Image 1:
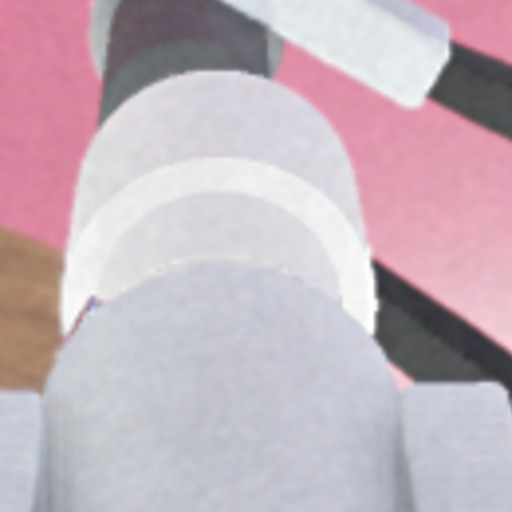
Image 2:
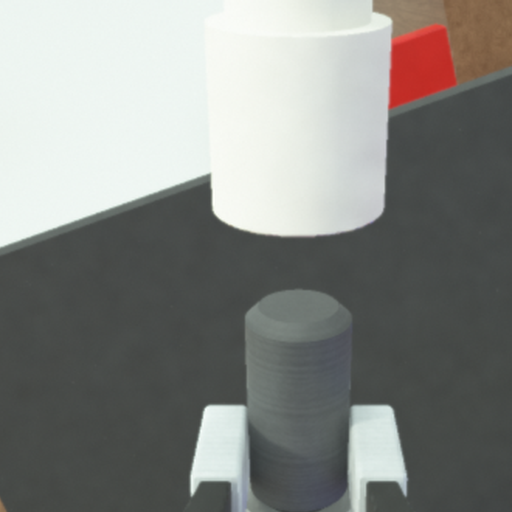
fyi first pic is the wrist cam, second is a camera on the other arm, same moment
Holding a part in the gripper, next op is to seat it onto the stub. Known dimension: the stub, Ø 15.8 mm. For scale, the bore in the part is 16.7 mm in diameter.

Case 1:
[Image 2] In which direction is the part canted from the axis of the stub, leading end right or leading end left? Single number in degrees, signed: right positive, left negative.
0

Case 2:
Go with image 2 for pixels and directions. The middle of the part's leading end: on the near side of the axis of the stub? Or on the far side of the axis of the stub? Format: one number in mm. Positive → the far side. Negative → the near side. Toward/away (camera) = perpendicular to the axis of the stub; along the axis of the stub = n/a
-3.0

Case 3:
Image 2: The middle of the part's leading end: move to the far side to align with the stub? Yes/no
yes

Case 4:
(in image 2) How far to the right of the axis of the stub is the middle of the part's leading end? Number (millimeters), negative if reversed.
0.0

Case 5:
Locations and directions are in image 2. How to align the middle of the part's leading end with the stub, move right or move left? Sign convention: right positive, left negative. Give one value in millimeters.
0.0
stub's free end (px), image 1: (185, 133)
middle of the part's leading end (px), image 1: (216, 205)
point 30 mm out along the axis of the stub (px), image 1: (183, 246)
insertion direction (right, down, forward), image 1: [-0.02, -0.40, 0.92]
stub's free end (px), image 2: (298, 305)
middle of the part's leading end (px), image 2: (298, 207)
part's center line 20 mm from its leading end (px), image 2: (298, 53)
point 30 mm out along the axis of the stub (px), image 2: (297, 96)
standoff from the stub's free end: 15.9 mm
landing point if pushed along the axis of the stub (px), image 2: (298, 314)
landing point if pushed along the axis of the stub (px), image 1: (215, 148)

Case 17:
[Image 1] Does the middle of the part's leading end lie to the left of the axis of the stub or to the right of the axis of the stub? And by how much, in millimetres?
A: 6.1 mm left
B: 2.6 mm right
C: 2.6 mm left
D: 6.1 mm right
B

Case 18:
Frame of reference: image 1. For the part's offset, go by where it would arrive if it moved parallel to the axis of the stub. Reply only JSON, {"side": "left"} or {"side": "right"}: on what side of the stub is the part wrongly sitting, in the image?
{"side": "right"}

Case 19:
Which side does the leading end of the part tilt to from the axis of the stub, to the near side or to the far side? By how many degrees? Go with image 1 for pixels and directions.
0°
